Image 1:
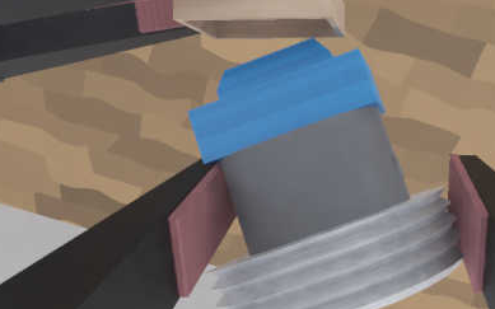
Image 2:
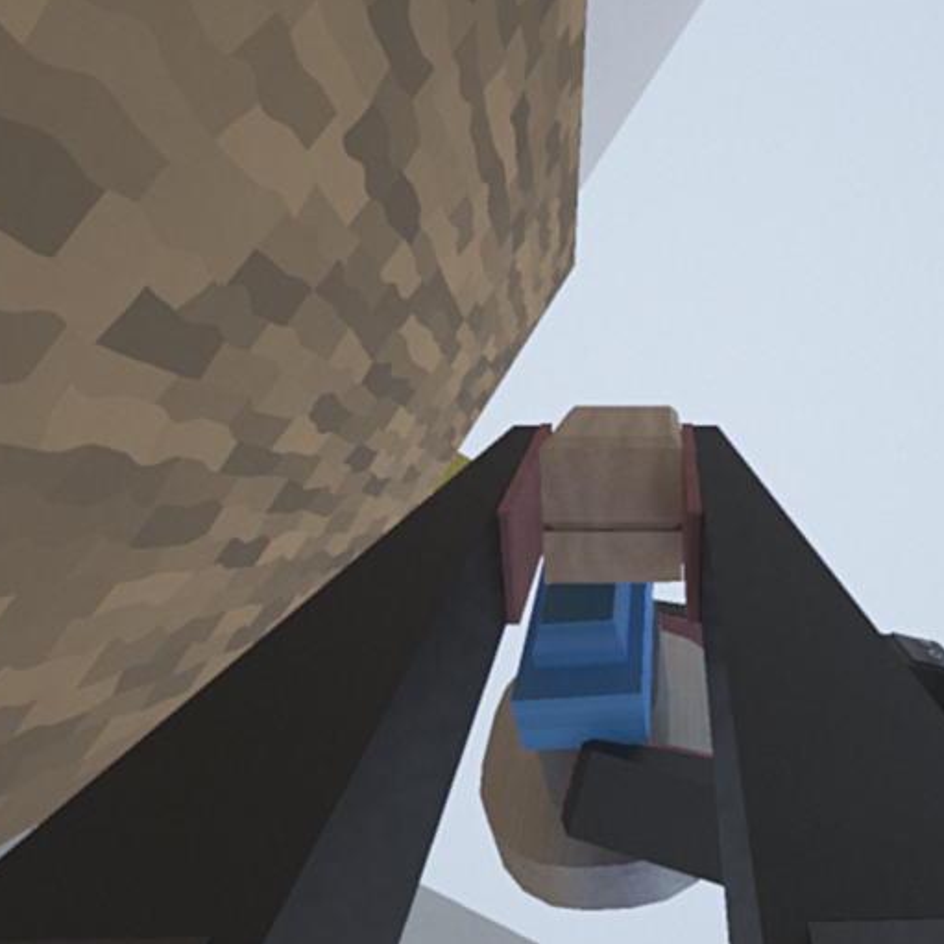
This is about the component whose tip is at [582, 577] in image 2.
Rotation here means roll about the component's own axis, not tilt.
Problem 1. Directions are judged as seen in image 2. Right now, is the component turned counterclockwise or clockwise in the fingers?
clockwise
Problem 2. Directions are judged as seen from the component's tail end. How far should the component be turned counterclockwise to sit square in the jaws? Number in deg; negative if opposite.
-7
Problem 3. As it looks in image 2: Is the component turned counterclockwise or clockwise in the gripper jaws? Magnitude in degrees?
7° clockwise
